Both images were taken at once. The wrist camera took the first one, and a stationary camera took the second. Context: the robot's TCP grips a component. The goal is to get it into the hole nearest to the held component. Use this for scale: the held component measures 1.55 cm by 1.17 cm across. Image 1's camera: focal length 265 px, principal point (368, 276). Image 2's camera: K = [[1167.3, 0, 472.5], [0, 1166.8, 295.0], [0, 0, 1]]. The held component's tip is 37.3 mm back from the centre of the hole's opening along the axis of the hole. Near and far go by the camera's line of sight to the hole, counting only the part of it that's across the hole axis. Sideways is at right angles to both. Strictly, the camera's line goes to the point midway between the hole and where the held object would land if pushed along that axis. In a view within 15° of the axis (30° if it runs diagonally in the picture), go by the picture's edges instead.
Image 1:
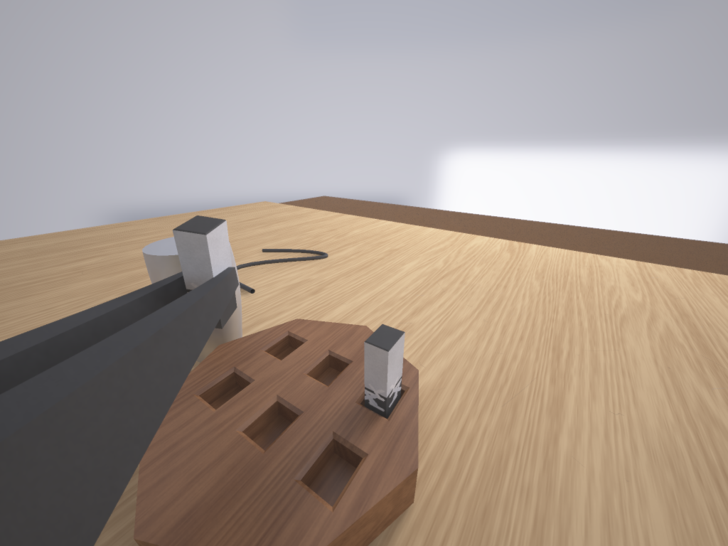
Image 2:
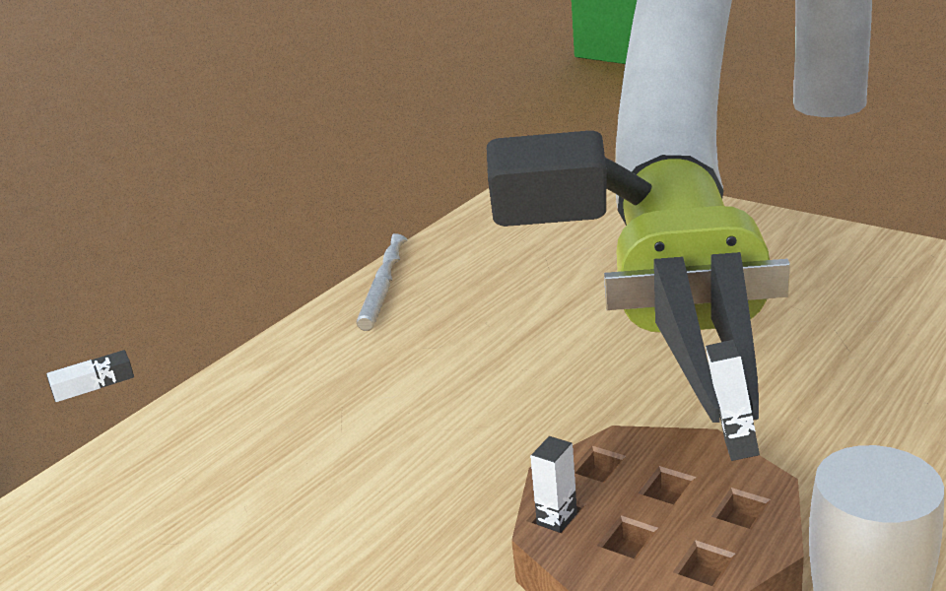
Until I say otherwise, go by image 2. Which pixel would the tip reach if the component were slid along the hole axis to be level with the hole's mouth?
(740, 519)

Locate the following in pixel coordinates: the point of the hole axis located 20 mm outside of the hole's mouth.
(741, 471)

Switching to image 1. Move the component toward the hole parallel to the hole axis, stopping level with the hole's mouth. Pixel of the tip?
(234, 376)

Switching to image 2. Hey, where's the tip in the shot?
(742, 449)

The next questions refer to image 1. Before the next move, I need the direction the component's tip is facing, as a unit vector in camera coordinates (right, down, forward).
[-0.16, 0.84, 0.52]

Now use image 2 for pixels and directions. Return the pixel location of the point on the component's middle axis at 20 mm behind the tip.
(734, 407)

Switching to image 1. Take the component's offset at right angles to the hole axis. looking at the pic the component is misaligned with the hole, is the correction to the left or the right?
to the left

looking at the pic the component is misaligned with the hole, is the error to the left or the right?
to the right

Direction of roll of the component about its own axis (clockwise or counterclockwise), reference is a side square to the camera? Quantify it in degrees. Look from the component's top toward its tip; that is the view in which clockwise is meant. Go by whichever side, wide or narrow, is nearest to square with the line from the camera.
31 degrees clockwise

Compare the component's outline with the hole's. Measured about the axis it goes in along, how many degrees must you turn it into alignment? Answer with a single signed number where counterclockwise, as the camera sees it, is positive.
-32 degrees

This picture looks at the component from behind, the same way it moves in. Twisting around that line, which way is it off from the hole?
Counterclockwise.

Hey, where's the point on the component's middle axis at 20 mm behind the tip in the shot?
(211, 281)

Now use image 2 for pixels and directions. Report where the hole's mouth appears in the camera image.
(741, 508)

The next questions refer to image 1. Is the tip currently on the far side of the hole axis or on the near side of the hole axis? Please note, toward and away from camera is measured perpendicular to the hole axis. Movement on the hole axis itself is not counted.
Far side

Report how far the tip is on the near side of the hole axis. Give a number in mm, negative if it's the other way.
-5

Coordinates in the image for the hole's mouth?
(224, 387)

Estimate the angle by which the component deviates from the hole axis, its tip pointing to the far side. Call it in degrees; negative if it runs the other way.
+11

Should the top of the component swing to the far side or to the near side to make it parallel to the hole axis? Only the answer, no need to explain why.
Far side

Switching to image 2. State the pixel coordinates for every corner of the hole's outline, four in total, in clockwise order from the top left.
(733, 490), (765, 500), (749, 526), (716, 515)

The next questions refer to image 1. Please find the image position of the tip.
(217, 316)

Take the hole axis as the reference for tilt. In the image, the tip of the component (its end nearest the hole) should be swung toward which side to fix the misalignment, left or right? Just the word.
right

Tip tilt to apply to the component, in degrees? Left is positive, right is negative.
-4°

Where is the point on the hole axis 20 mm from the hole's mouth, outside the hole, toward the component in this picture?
(215, 356)

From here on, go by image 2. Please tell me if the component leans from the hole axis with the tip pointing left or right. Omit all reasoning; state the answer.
Right
